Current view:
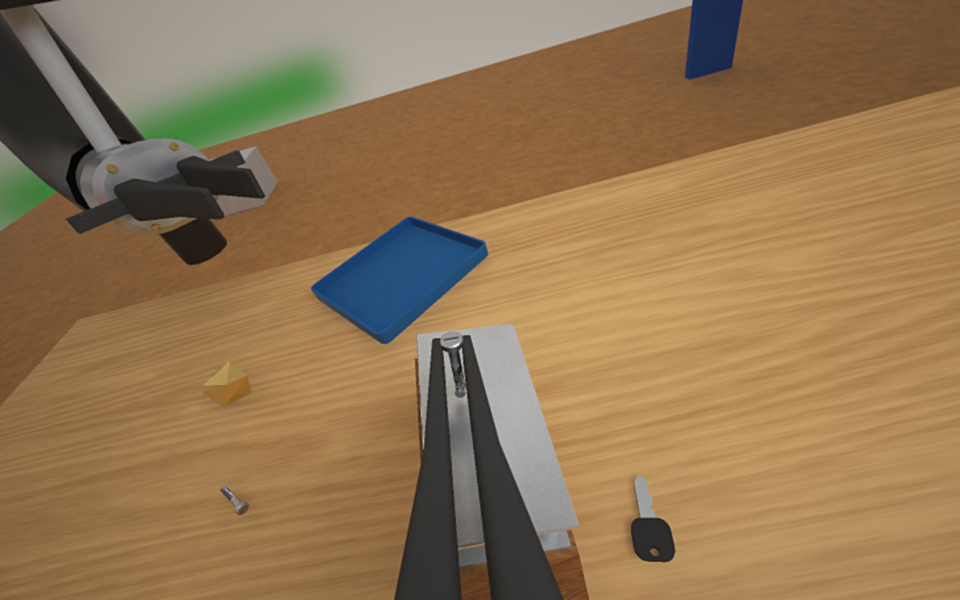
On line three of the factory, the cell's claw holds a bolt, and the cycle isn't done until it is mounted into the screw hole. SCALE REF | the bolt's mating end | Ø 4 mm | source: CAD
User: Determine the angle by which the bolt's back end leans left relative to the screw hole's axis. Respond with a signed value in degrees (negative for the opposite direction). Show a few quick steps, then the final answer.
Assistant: Tip at (460, 388)
20 mm back along its center line: (453, 352)
If it were straight, that would be at (459, 352)
The difference has a component of 5.4 px left
At about 2.91 px/mm, that's 5.4 / 2.91 = 1.9 mm
Its back end leans asin(1.9 / 20) = 5° that way, so its tip points right
Answer: 5
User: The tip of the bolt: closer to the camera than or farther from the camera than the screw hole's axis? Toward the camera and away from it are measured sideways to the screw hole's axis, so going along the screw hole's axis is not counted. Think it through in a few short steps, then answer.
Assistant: Tip at (460, 388), screw hole at (460, 393)
Gap along the axis ≈ 5.7 mm
Pushed straight in, it lands at (461, 397)
Its miss has a component of 4.3 px closer to the camera
Scale that way ≈ 2.14 px/mm
Offset = 4.3 / 2.14 = 2.0 mm
Answer: Closer
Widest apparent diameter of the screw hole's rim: 11 px
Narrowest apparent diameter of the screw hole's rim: 9 px
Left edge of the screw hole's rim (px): (454, 393)
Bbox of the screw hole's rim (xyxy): [454, 388, 465, 397]
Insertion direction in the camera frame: [-0.01, 0.76, 0.65]
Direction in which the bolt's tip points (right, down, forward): [0.09, 0.75, 0.65]
